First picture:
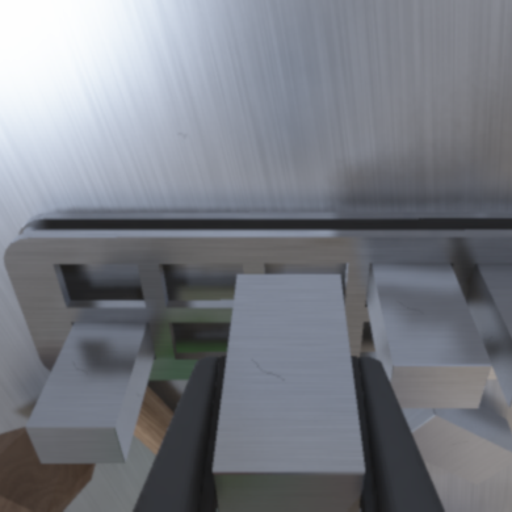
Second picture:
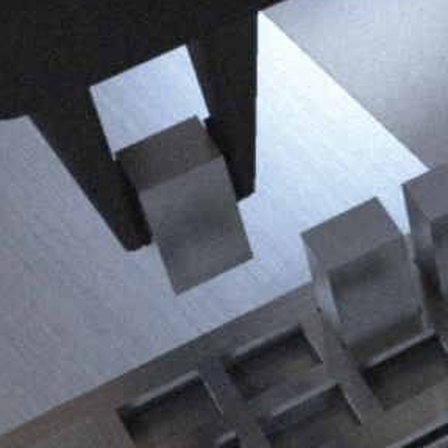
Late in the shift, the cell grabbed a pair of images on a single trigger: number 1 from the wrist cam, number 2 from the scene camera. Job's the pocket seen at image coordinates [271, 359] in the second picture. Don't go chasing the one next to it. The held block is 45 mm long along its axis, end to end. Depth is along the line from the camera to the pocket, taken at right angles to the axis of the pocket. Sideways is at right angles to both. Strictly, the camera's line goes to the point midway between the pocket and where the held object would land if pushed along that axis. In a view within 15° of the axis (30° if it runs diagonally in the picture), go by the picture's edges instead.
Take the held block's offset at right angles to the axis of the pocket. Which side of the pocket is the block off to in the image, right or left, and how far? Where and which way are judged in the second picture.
Left, 9 mm
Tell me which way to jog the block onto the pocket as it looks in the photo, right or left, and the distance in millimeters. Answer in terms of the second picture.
Right, 9 millimeters
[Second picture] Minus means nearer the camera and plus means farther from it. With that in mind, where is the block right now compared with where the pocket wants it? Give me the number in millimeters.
+19 mm
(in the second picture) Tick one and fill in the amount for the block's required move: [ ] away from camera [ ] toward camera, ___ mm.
Toward camera, 19 mm
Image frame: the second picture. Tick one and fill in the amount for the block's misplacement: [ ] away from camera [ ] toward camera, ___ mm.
Away from camera, 19 mm
